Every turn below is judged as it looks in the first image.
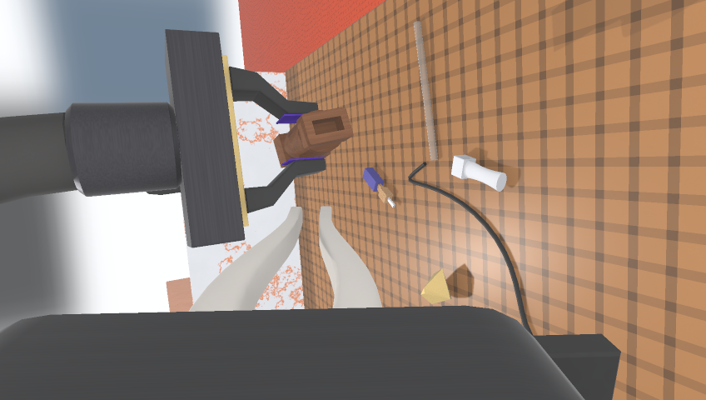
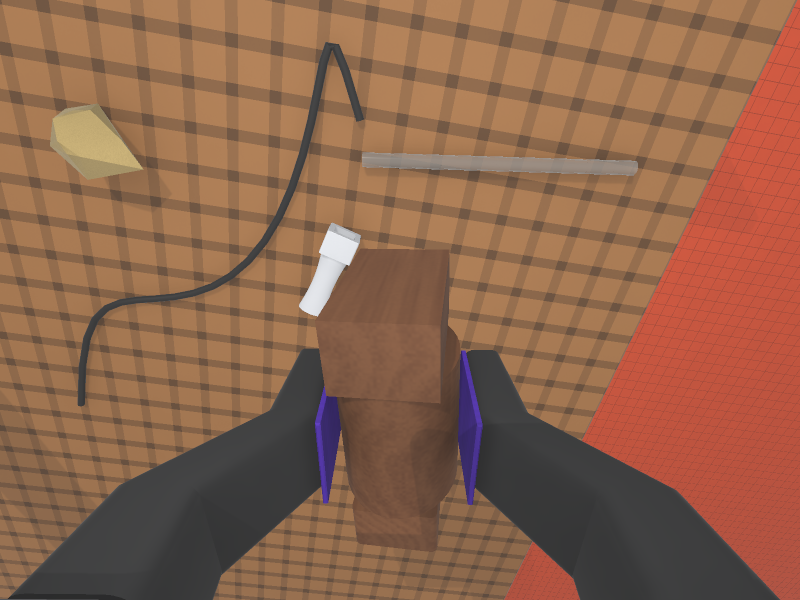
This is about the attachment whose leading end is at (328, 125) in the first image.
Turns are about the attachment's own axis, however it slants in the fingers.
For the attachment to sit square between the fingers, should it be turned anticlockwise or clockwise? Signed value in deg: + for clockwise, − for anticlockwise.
8
